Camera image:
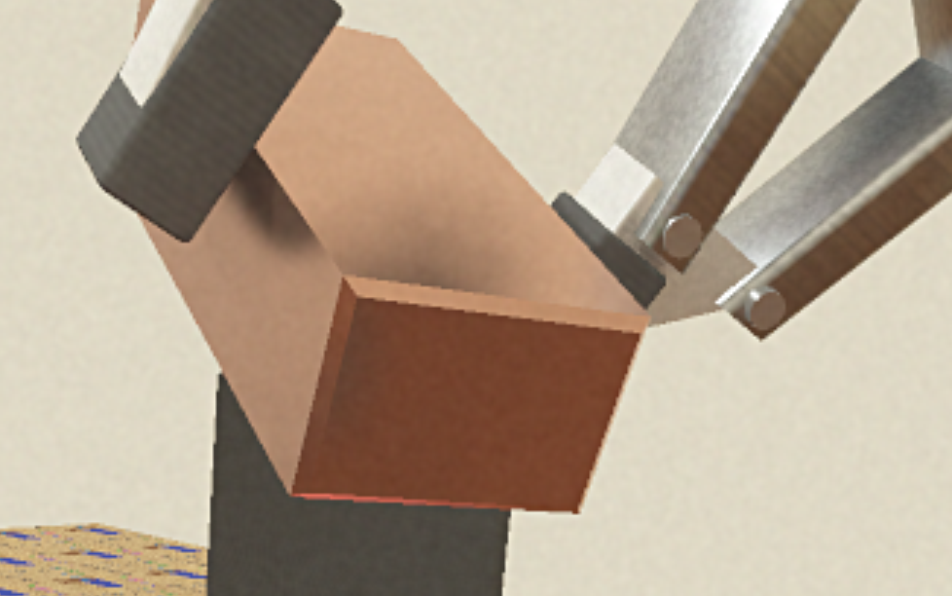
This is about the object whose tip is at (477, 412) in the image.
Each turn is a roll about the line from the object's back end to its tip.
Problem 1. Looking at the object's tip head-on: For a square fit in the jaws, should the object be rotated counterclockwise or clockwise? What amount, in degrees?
Clockwise, 25°
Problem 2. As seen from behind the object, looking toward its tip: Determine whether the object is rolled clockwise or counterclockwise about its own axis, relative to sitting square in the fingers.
Clockwise
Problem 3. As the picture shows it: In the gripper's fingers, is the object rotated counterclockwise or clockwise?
Counterclockwise
